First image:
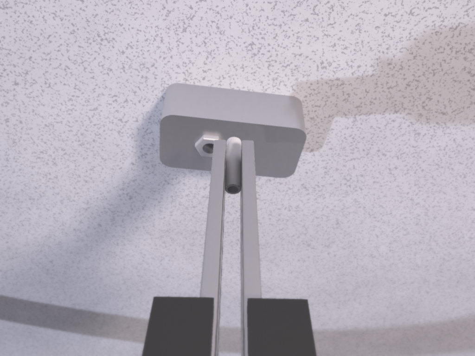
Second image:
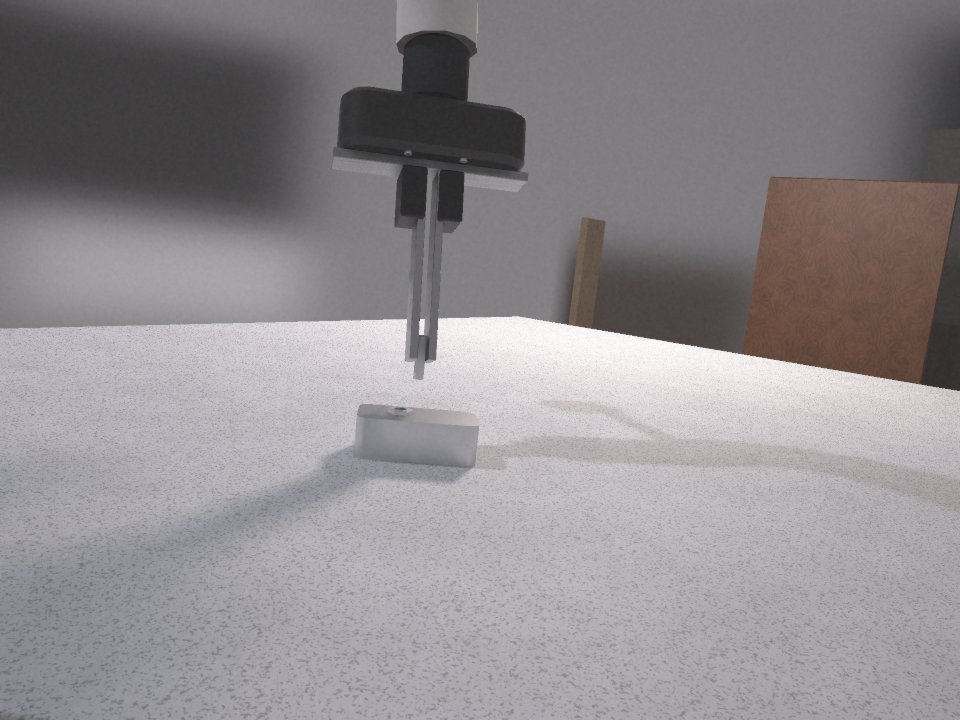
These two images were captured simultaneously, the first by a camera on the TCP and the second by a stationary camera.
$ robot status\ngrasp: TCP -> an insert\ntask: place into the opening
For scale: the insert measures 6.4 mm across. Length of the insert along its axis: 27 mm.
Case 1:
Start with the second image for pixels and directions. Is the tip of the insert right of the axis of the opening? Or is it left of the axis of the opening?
Right
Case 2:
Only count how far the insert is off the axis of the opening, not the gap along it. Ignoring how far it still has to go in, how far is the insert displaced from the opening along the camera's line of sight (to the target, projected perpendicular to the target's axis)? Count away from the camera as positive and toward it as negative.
+20.9 mm
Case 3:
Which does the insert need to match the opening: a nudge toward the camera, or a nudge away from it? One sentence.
It needs a nudge toward the camera.
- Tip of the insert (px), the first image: (233, 142)
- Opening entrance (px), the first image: (209, 148)
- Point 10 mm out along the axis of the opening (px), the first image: (208, 163)
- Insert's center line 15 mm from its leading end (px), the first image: (233, 167)
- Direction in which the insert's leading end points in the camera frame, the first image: [0.01, -0.75, 0.66]
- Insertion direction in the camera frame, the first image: [0.01, -0.75, 0.66]
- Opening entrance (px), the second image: (400, 408)
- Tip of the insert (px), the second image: (418, 378)
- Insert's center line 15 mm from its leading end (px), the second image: (420, 354)
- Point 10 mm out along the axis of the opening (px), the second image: (402, 392)
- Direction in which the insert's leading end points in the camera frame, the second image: [-0.11, 0.98, 0.14]
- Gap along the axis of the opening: 15.0 mm
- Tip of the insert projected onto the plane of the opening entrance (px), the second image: (415, 402)
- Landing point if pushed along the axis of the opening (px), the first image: (234, 119)
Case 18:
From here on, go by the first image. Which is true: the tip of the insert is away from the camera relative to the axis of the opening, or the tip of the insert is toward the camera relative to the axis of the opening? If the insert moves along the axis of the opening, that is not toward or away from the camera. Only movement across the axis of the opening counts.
Toward
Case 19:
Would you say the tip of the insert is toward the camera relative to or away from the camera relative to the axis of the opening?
Toward
